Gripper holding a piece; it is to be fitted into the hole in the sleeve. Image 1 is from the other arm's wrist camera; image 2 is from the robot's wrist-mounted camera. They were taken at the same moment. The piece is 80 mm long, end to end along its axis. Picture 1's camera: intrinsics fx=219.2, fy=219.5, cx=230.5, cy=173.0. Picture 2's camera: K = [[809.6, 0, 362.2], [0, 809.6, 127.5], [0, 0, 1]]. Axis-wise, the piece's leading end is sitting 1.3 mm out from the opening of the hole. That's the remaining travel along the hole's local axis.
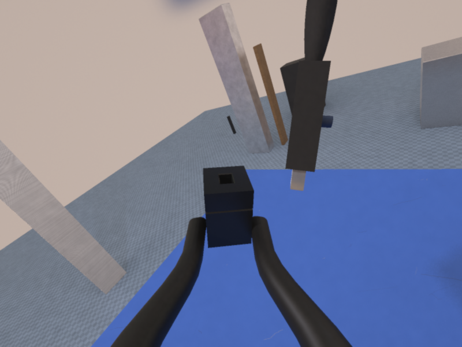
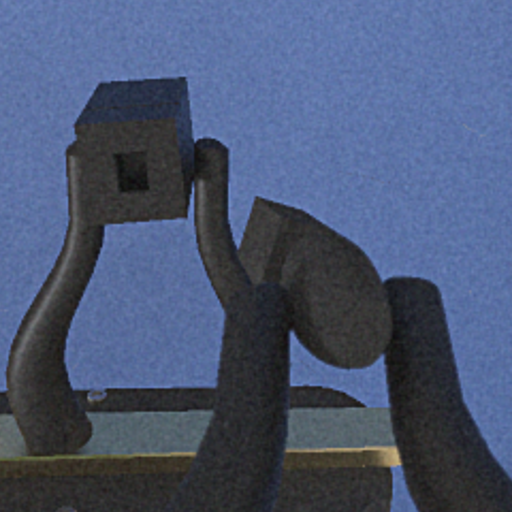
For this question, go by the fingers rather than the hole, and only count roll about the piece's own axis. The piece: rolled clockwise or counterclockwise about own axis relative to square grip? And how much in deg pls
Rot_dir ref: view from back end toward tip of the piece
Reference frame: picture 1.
20° clockwise
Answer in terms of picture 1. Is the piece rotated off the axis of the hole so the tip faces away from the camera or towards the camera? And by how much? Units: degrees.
20° towards
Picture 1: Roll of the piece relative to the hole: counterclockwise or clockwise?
Clockwise
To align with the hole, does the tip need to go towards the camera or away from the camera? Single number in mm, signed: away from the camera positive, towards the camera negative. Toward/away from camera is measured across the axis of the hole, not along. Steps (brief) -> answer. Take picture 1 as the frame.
Picture 1: tip at (296, 188), hole at (226, 178)
Picture 2: tip at (265, 227), hole at (132, 172)
Let g be the gap along the axis, d the offset away from picture 1's camera, and s the offset to the right in picture 1
s ≈ 26.4 mm
In picture 1 it looks -4.1 mm out along the axis: 0.87 g + 0.49 d - 0.09 s = -4.1
In picture 2 it looks 2.1 mm out along the axis: 0.42 g - 0.9 d - 0.14 s = 2.1
Solving: g = 1.3 mm, d = -5.8 mm
Final answer: 5.8
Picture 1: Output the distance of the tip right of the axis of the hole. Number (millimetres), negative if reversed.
26.4
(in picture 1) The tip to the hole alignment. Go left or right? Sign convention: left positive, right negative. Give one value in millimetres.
26.4
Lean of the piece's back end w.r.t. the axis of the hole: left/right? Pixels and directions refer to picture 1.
Right
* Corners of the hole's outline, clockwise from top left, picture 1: (218, 174), (231, 173), (234, 182), (220, 183)
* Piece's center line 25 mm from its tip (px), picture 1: (306, 116)
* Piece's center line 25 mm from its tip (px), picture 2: (284, 246)
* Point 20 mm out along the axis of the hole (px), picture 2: (114, 221)
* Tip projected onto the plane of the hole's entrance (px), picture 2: (265, 224)
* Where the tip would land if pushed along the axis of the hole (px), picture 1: (295, 191)
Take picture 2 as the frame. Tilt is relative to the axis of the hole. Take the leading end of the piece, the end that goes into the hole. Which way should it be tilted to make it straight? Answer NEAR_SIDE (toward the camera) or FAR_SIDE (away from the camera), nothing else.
NEAR_SIDE
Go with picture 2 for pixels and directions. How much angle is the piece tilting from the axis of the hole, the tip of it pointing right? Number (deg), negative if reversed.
-3
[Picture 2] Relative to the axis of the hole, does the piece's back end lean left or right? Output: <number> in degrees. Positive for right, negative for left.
3
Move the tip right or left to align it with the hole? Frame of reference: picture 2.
Left
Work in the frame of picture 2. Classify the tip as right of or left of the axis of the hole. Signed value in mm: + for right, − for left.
26.1
